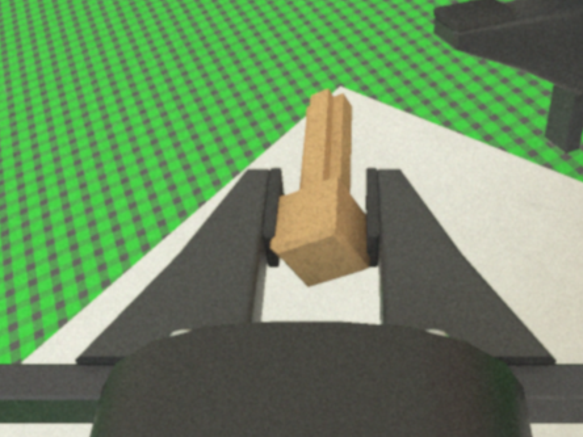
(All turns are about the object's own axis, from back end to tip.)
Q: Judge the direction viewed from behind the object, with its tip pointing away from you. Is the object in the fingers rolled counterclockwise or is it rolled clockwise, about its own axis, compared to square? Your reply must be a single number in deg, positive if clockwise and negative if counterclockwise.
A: -27

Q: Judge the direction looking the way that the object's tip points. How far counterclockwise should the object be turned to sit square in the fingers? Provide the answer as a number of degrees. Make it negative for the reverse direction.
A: -27

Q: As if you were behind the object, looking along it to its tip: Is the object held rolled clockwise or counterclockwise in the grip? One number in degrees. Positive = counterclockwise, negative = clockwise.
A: 27
